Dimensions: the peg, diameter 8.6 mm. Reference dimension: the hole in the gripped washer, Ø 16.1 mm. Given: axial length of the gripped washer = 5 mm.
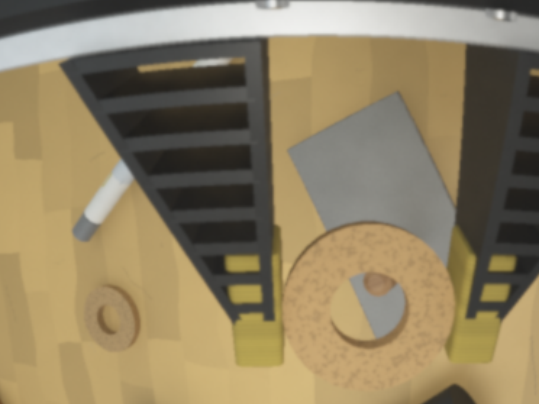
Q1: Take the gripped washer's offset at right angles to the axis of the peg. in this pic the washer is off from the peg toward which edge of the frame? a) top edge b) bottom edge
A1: a

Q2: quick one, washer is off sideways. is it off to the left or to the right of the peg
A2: to the right

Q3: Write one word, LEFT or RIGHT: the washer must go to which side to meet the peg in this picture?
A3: LEFT

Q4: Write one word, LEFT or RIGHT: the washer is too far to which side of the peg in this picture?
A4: RIGHT

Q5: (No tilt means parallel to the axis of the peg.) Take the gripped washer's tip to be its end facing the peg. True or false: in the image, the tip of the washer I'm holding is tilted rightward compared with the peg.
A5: False

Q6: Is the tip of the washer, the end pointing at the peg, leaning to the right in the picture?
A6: No
